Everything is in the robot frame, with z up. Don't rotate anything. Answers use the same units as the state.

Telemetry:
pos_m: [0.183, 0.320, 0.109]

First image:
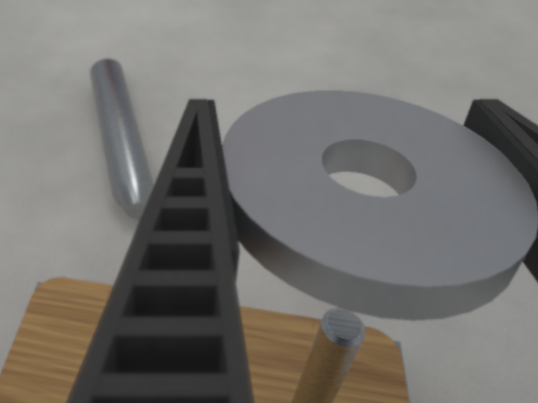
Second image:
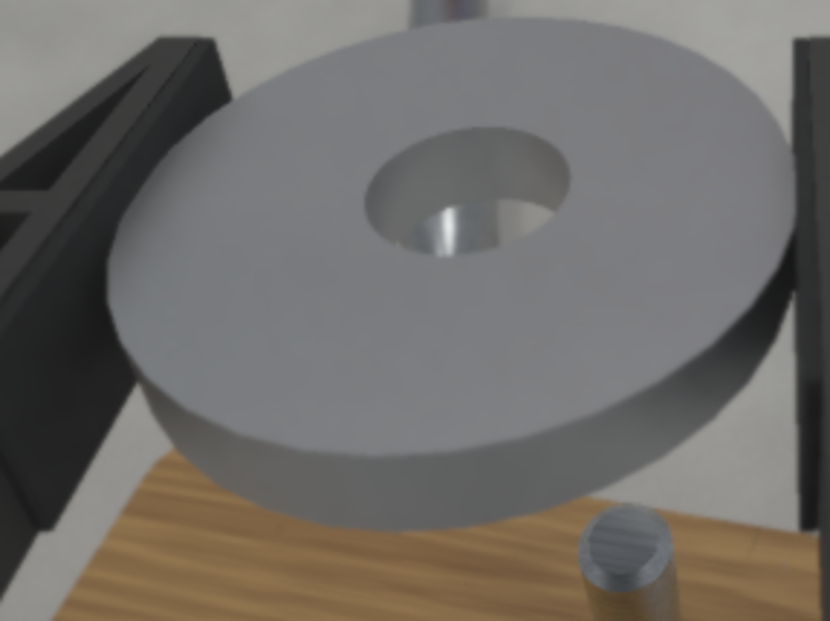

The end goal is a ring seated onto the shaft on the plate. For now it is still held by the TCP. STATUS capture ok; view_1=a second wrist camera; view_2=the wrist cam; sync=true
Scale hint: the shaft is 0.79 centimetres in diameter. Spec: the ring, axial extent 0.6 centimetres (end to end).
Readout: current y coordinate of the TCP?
0.320 m
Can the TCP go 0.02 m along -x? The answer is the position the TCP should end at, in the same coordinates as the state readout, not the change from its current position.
[0.163, 0.320, 0.109]
